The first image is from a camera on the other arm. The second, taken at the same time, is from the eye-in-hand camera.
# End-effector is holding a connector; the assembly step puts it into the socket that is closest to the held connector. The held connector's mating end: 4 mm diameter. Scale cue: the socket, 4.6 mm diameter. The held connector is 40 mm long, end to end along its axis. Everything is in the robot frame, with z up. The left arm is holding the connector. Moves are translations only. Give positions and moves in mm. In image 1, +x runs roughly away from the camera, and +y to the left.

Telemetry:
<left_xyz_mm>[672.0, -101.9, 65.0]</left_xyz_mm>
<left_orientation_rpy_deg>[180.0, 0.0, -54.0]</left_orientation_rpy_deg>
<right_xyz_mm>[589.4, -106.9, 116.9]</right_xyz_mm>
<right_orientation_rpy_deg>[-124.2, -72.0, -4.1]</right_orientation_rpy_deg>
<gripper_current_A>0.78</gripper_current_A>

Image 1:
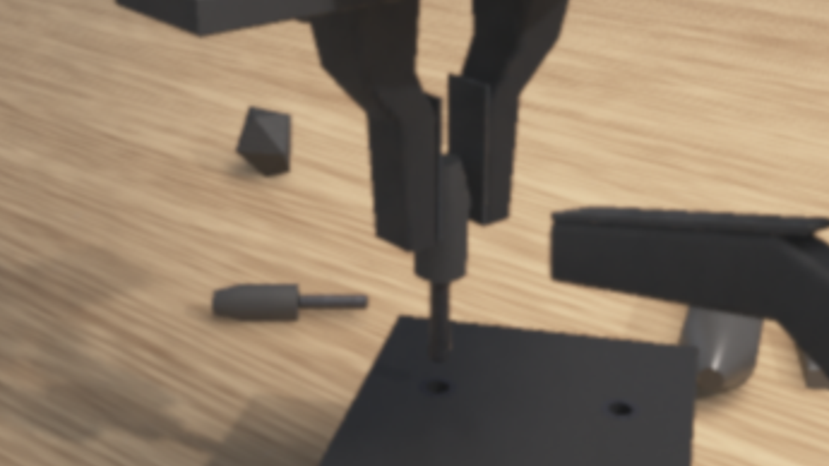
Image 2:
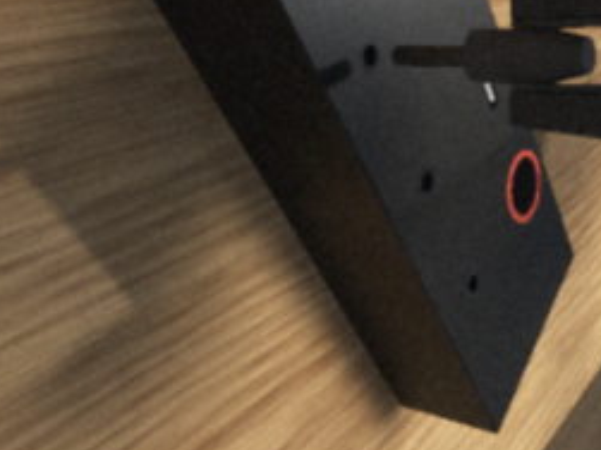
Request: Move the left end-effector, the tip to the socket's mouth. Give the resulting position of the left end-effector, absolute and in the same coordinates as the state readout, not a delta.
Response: [672.2, -101.7, 58.9]
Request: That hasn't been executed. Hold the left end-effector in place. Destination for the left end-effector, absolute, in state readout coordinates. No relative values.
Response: [672.0, -101.9, 65.0]
